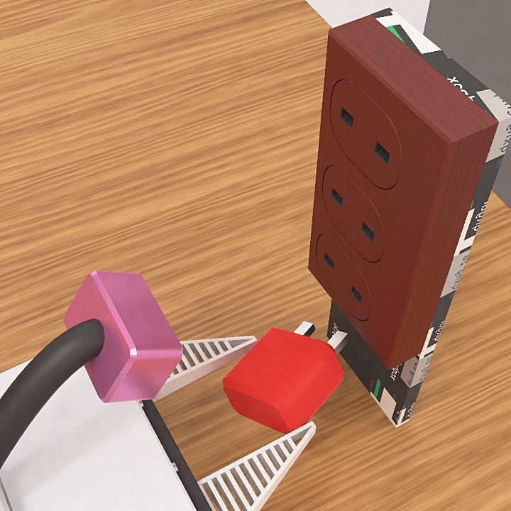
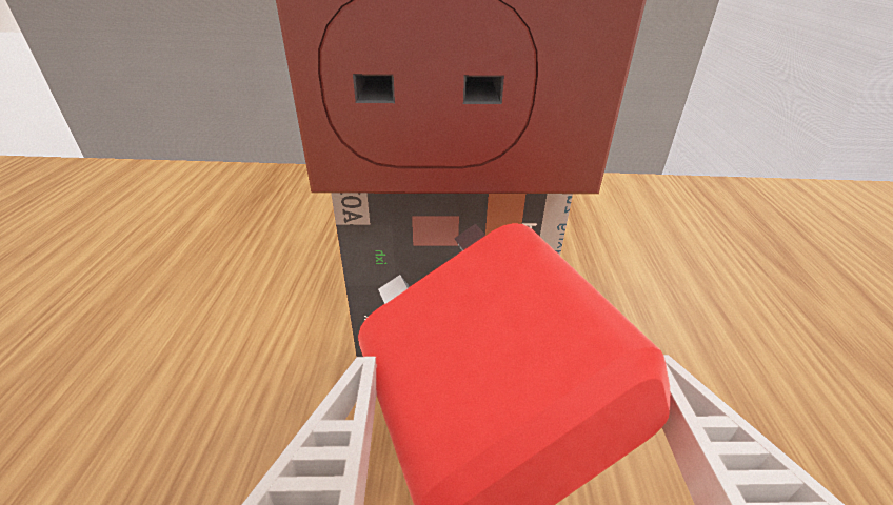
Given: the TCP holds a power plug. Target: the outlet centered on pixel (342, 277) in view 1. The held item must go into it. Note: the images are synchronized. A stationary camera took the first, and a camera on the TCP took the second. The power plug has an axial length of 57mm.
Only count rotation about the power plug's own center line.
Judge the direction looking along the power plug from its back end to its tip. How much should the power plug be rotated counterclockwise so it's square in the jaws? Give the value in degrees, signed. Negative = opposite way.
-27.3
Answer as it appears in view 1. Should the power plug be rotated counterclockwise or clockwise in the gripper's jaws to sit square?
clockwise
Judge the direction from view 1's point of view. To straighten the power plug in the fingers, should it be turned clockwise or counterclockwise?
clockwise
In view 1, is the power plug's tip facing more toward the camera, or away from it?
away
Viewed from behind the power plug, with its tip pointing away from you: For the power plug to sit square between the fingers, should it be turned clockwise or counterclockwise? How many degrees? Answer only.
clockwise, 27.3°
